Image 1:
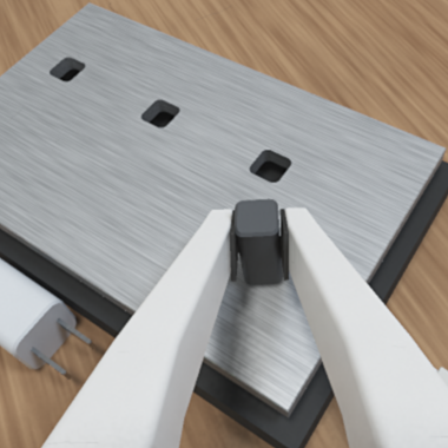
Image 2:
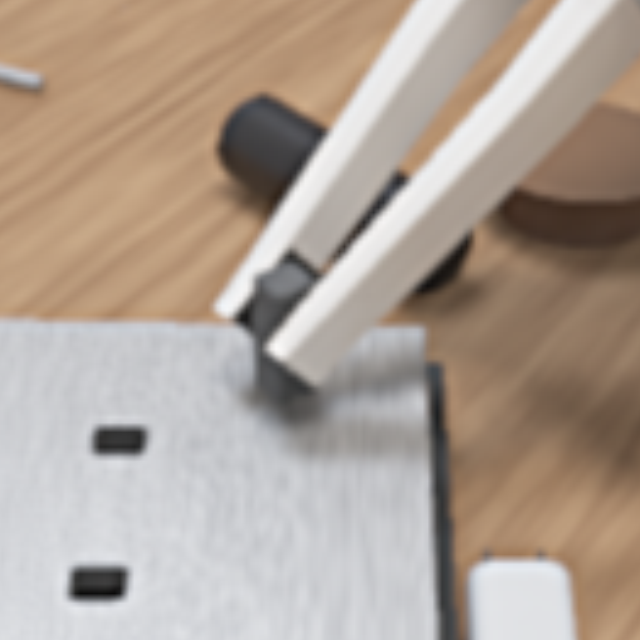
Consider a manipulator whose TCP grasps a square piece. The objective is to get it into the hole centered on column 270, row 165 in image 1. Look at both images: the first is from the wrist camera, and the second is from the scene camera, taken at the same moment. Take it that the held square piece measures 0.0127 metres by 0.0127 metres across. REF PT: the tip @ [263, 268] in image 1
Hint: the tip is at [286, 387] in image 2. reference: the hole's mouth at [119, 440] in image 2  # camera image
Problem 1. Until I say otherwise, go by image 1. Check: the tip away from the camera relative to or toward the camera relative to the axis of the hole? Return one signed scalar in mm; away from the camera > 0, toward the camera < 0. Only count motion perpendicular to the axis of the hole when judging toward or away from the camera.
-43.6
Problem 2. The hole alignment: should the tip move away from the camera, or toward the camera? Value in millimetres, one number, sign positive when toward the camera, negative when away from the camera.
-43.6
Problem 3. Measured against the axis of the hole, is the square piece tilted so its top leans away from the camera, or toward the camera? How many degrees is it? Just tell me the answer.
1° away
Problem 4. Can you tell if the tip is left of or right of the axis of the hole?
Left
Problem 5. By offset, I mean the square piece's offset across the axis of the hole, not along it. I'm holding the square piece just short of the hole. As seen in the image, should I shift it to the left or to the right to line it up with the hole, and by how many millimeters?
To the right, 6.1 mm
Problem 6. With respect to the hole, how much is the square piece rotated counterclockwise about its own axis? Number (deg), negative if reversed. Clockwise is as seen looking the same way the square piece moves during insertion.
34
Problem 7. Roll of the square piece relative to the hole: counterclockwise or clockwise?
Counterclockwise
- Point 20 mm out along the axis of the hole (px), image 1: [267, 130]
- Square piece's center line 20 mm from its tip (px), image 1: [259, 237]
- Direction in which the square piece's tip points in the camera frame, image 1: [0.08, 0.57, 0.82]
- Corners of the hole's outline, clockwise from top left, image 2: [93, 424], [150, 425], [145, 457], [88, 456]
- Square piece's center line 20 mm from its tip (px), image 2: [284, 318]
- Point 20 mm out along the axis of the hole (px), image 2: [115, 370]
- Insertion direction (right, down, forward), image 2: [-0.10, 0.82, 0.57]
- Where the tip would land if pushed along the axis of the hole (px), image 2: [286, 391]
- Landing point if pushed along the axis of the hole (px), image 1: [263, 270]
